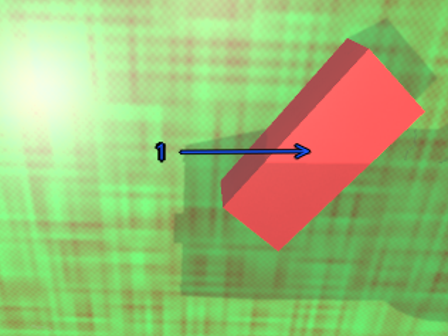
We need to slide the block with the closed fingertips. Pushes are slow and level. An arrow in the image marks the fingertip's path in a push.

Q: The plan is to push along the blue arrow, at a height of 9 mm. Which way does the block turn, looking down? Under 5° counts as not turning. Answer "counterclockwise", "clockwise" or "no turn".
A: counterclockwise
